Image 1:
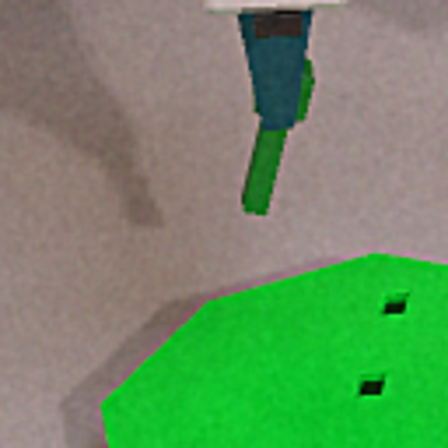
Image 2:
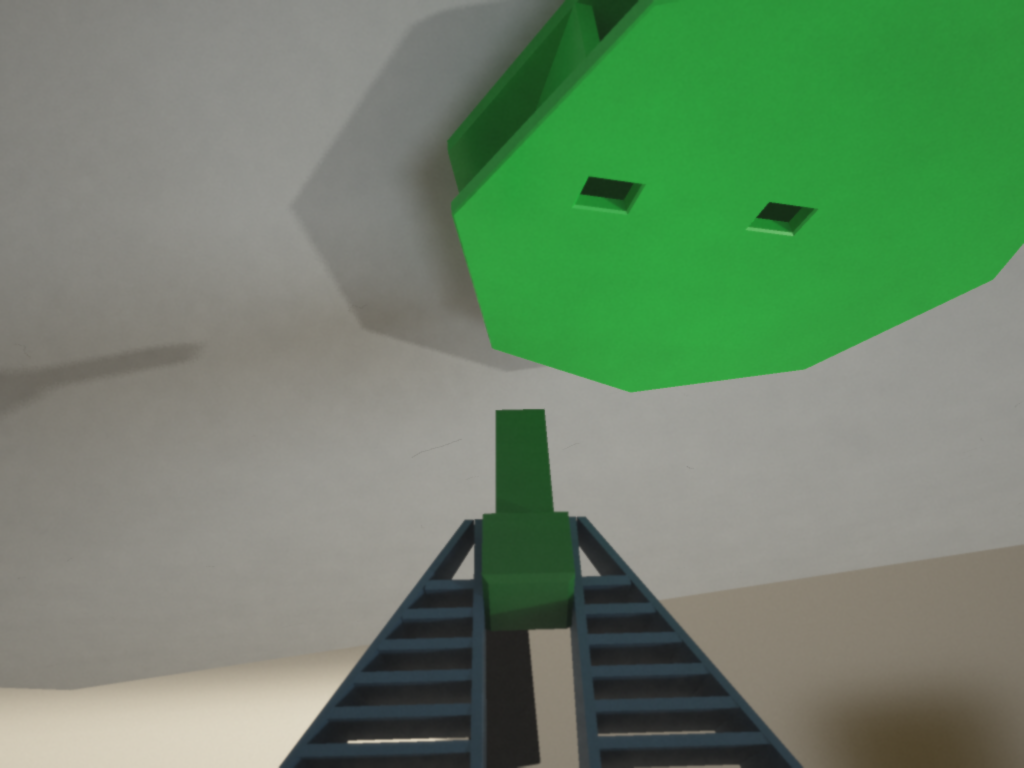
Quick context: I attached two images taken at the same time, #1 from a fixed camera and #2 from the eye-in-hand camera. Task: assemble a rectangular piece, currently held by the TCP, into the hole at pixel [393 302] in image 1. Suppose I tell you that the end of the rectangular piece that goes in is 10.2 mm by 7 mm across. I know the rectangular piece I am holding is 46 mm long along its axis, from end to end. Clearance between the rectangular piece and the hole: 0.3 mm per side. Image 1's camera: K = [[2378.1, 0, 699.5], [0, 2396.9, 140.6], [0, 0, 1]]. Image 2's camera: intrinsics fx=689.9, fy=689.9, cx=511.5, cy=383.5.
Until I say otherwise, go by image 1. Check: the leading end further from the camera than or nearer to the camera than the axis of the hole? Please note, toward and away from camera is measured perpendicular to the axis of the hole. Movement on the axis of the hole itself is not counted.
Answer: Further
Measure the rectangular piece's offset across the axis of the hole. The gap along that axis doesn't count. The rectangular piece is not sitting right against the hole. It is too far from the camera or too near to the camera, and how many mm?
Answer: Too far from the camera, by 21.0 mm.
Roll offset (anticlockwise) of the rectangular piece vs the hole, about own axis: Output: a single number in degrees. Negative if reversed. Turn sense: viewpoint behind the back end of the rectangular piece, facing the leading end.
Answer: 15
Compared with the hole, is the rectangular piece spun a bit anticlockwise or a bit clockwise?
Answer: anticlockwise
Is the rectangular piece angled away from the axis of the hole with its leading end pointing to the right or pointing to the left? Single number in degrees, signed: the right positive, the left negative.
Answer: -25
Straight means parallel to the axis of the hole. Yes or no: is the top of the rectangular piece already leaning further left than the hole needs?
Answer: no
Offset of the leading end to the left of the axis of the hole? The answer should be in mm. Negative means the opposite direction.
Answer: 32.2
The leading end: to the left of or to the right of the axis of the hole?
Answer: Left
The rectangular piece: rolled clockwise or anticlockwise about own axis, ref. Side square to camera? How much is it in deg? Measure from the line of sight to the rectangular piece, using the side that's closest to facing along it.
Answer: Hard to tell from this view: probably between 30° clockwise and 13° anticlockwise. I'd look again from closer, or from another side.
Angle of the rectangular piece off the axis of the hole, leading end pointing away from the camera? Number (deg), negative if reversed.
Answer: -2
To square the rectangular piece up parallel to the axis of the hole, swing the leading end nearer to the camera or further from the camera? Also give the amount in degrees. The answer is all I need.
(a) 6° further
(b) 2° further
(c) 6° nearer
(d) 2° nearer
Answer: b
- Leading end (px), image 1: [253, 206]
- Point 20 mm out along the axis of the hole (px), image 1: [380, 245]
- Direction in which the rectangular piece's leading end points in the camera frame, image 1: [-0.28, 0.89, 0.35]
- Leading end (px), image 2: [520, 421]
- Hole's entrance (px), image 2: [608, 196]
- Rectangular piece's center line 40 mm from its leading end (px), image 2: [527, 578]
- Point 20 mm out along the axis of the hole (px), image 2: [625, 281]
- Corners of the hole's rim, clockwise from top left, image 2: [589, 178], [642, 185], [626, 213], [574, 206]
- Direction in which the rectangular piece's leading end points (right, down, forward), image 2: [-0.02, -0.60, 0.80]
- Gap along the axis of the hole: 30.2 mm
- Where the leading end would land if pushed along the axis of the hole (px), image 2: [508, 302]
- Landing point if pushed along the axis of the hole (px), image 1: [276, 293]
